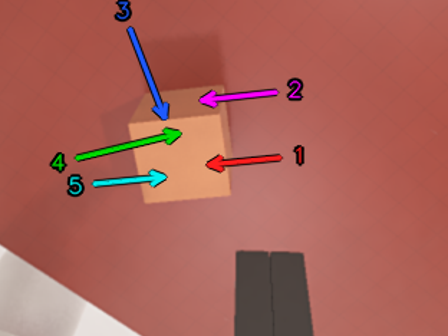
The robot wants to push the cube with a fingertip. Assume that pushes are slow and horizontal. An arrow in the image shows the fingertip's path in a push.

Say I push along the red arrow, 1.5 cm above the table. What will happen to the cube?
It slides, and turns clockwise by about 35° (seen from above).
